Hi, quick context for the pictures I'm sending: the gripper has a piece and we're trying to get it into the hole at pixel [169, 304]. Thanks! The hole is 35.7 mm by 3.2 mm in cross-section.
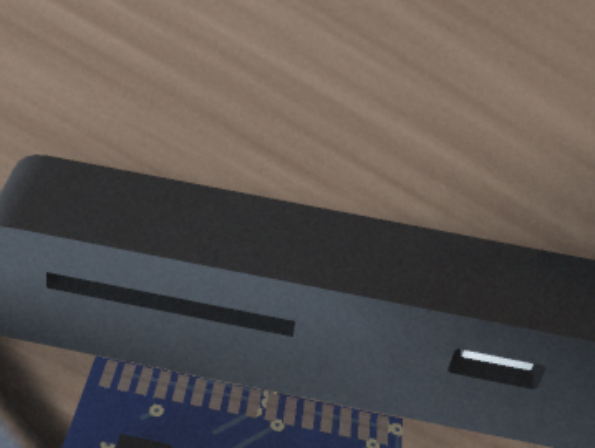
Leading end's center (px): (247, 390)
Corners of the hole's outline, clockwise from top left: (46, 272), (296, 321), (293, 337), (46, 288)
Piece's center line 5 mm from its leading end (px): (240, 428)
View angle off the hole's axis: 48°
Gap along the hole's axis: 24.5 mm
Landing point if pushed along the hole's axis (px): (275, 236)

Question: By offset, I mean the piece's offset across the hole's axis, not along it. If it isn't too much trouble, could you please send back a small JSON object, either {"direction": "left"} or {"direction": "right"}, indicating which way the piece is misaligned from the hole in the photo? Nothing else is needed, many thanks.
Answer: {"direction": "right"}

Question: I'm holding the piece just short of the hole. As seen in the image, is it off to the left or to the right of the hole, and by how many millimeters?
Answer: To the right, 11.7 mm

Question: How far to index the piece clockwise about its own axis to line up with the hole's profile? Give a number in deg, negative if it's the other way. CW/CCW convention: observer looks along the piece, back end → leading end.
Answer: 0

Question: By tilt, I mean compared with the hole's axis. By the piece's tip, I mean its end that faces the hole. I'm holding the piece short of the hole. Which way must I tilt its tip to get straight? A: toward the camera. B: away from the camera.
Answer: A

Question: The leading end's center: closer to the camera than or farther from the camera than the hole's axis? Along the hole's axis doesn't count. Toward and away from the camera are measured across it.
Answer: Closer

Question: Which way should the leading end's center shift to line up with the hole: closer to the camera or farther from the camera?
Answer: Farther
